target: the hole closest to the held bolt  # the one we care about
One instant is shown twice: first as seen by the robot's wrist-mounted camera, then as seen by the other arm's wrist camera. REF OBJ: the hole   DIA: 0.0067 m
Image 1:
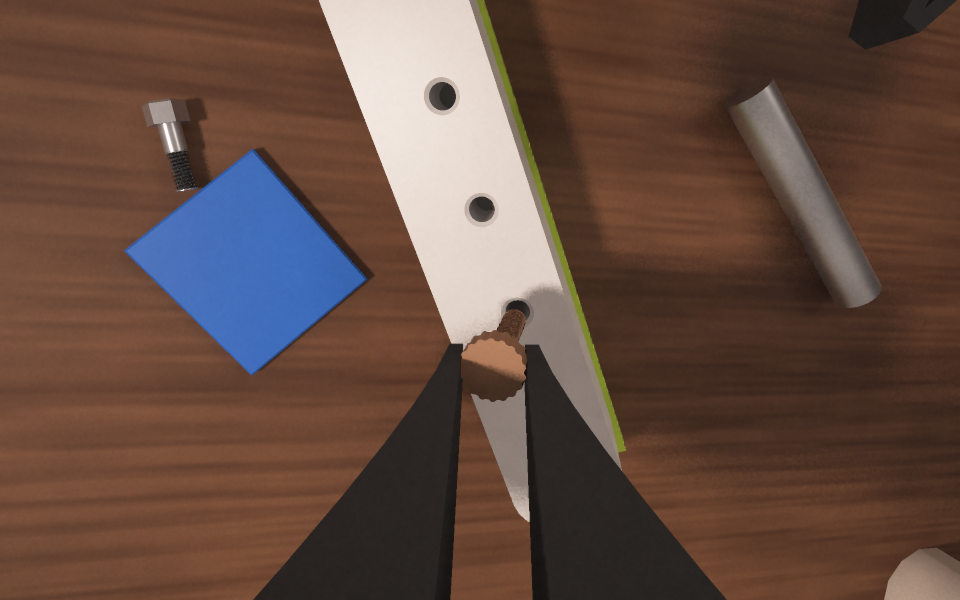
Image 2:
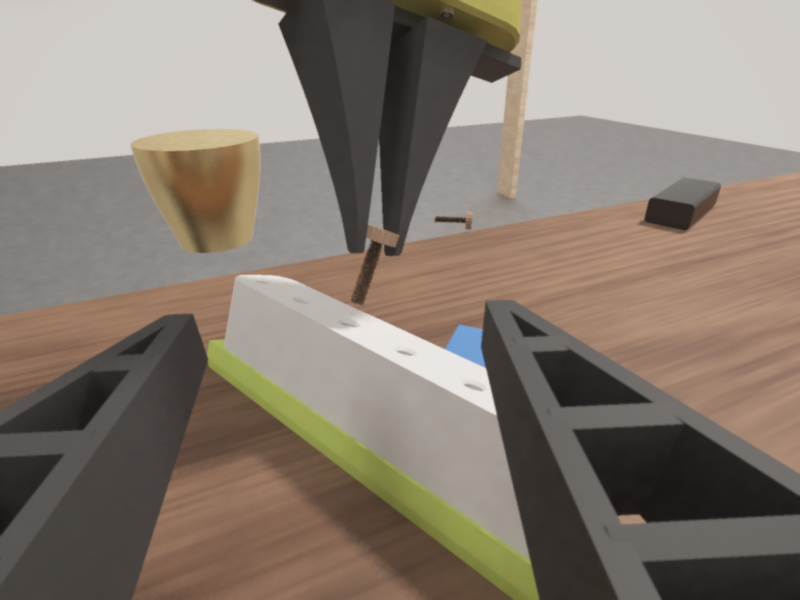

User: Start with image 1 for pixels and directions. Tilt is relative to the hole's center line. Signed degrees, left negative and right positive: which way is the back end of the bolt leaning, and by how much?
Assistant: -7°

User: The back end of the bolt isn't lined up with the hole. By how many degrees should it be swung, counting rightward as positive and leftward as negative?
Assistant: +7°

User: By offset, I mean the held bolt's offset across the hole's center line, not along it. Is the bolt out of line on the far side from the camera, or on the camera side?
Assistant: On the camera side, 1 mm.
